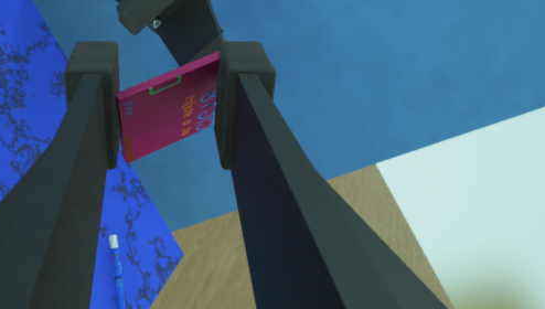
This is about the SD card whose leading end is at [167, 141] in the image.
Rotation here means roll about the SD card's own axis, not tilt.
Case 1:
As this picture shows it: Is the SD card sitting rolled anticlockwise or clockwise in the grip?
Anticlockwise

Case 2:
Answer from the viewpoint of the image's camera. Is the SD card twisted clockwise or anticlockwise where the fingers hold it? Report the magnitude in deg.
Anticlockwise, 26°
